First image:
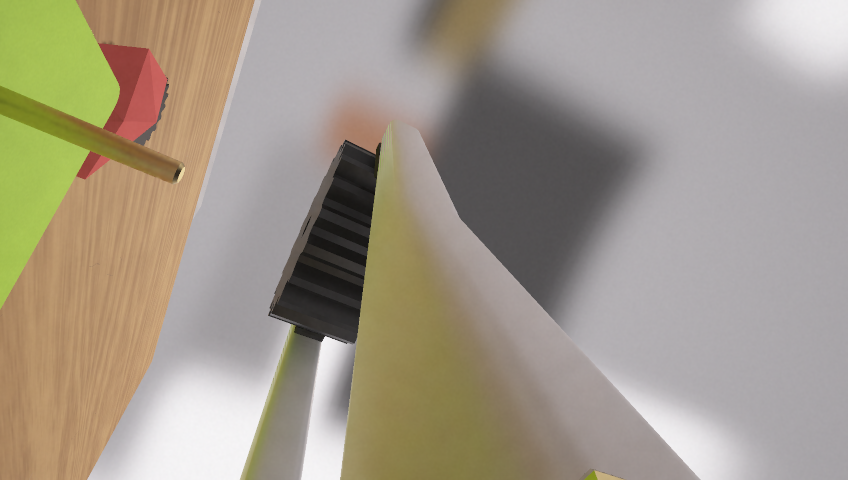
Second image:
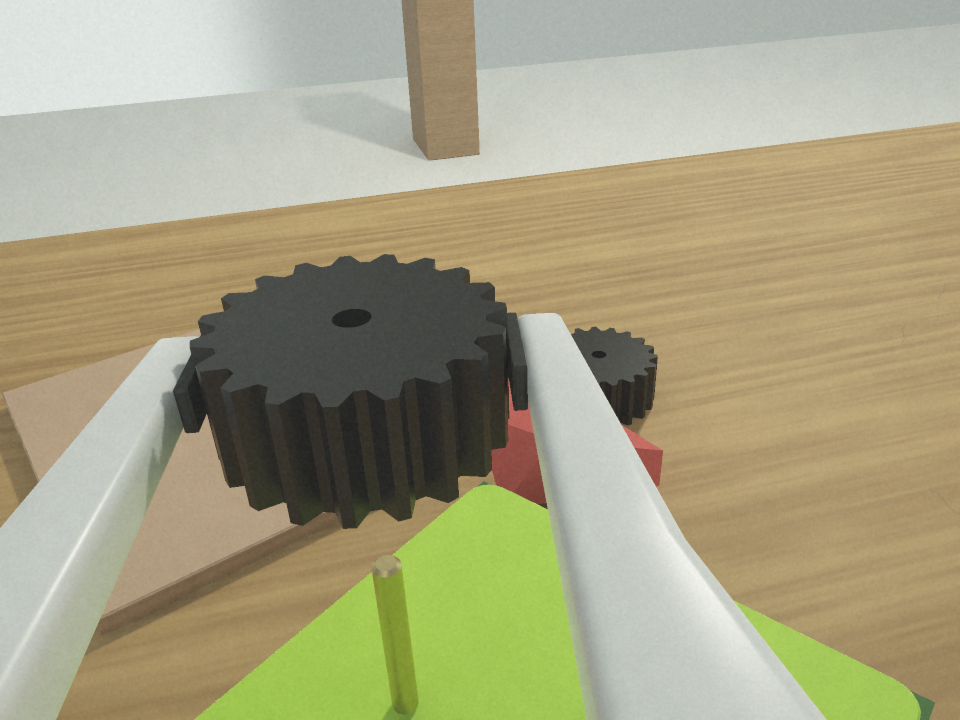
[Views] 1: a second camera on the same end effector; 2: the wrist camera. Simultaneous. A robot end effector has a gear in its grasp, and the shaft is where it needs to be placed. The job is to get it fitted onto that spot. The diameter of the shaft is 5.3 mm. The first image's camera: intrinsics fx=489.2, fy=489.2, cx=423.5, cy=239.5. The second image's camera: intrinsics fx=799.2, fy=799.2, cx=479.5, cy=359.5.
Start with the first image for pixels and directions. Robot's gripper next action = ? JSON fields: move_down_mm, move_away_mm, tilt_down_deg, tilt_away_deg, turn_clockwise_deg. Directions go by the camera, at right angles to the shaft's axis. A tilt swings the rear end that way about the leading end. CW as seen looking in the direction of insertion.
{"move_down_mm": 0.1, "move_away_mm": 0.1, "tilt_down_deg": 0, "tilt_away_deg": 0, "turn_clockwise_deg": 0}
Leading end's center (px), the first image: (306, 226)
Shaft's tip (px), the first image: (181, 174)
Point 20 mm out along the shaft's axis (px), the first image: (270, 211)
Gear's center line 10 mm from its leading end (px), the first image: (345, 242)
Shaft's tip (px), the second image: (386, 563)
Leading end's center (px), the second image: (366, 428)
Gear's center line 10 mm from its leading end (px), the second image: (359, 373)
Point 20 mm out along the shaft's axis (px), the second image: (373, 472)
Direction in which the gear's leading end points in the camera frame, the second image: [0.04, 0.85, 0.52]
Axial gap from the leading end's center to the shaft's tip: 28.8 mm
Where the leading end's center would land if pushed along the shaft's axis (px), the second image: (385, 563)
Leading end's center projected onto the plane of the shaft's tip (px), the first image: (181, 174)
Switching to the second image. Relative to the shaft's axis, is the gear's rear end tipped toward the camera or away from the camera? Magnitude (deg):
0°
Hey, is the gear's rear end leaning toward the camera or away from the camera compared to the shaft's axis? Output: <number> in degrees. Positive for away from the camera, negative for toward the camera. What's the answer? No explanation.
0
